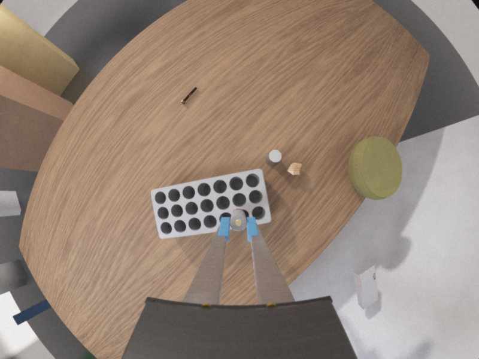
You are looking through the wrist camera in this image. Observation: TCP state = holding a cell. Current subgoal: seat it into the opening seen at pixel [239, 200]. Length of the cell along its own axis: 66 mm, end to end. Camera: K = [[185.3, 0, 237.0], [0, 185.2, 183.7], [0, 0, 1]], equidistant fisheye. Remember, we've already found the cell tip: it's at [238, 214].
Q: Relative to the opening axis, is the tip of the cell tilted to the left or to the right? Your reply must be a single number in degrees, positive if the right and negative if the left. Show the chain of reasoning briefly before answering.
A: Tip at [238, 214]
50 mm back along its center line: [238, 220]
If it were straight, that would be at [236, 220]
The difference has a component of 1.6 px to the right
At about 0.88 px/mm, that's 1.6 / 0.88 = 1.8 mm
Its back end leans asin(1.8 / 50) = 2° that way, so its tip points to the left
Final answer: -2
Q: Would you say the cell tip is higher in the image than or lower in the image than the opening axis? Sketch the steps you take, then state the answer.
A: Tip at [238, 214], opening at [239, 200]
Gap along the axis ≈ 9.6 mm
Pushed straight in, it lands at [238, 214]
Its miss has a component of 14.0 px toward the bottom of the picture
Scale that way ≈ 0.69 px/mm
Offset = 14.0 / 0.69 = 20.3 mm
Final answer: Lower
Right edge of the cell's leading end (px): [244, 214]
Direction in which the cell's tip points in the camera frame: [0.00, 0.04, 1.00]
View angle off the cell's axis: 7°
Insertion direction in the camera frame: [0.04, 0.03, 1.00]
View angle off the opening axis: 3°
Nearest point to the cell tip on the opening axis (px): [239, 200]
